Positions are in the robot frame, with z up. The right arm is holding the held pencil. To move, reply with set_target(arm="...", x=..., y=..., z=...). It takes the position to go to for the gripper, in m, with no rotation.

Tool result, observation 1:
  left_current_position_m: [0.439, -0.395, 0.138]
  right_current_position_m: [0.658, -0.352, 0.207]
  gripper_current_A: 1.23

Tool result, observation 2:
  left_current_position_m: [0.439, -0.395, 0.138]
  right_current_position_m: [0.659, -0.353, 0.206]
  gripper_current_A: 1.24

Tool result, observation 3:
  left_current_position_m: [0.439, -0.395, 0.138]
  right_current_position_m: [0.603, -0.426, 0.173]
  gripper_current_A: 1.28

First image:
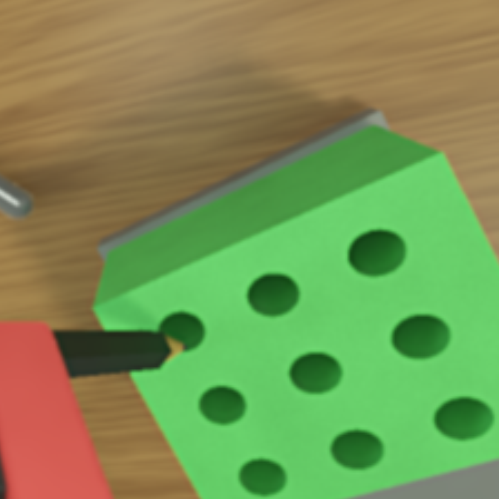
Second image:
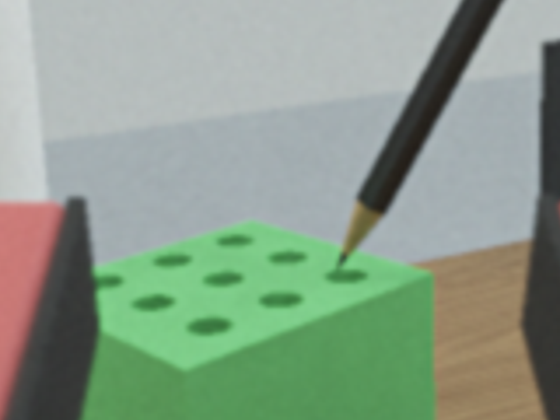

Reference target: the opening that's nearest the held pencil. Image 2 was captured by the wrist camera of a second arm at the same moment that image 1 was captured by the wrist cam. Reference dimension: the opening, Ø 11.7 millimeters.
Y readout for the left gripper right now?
-0.395
